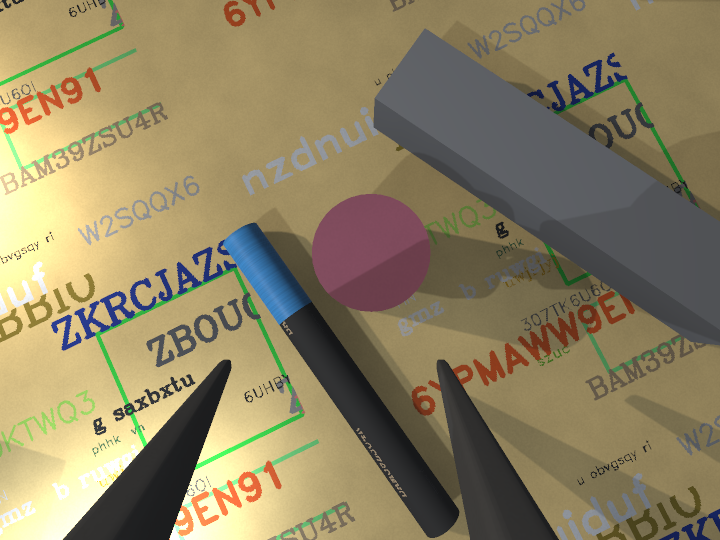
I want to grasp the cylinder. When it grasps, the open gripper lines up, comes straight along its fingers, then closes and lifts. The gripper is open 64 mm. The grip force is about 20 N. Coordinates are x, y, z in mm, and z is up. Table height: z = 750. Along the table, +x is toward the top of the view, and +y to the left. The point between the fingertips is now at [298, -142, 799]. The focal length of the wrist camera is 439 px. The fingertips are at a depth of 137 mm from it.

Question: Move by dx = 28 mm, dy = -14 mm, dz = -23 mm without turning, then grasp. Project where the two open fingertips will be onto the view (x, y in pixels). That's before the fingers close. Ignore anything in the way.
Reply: [289, 279] and [464, 279]

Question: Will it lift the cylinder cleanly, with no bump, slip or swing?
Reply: Yes.

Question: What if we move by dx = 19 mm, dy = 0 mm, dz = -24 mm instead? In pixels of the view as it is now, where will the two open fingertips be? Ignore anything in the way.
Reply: [252, 302] and [425, 302]

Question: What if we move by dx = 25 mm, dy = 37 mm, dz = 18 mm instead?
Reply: [80, 281] and [312, 280]

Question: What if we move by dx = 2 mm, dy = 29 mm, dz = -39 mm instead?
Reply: [189, 345] and [348, 345]

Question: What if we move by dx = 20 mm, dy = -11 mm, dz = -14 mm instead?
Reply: [276, 299] and [461, 299]

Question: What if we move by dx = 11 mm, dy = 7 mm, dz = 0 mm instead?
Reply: [209, 328] and [412, 328]

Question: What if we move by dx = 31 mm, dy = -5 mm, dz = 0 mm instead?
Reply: [249, 266] and [451, 266]

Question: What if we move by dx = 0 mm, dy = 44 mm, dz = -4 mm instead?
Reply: [100, 362] and [298, 362]
